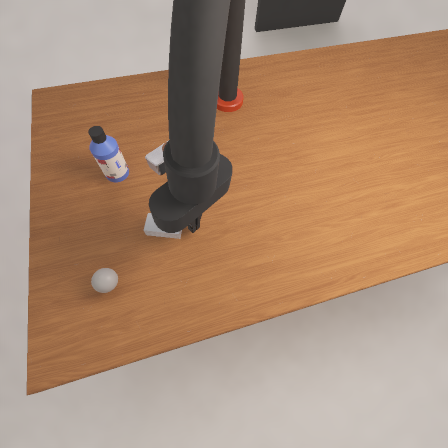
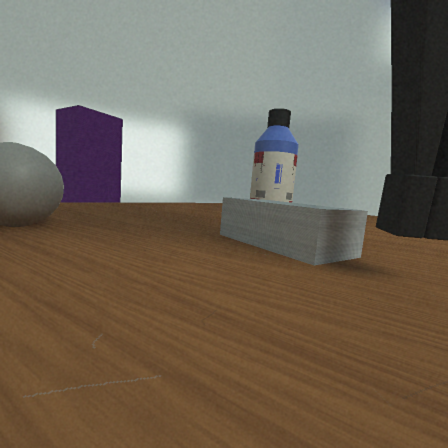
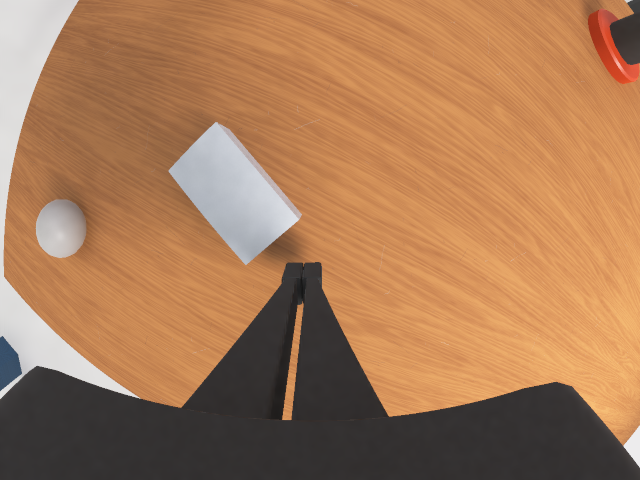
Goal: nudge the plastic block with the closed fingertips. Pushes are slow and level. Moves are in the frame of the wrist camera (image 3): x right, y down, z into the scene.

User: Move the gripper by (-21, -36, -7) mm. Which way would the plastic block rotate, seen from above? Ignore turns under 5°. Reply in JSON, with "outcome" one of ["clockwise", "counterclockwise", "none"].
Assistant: {"outcome": "counterclockwise"}

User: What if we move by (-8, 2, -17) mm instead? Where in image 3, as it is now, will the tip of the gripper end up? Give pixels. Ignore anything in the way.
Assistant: (288, 282)
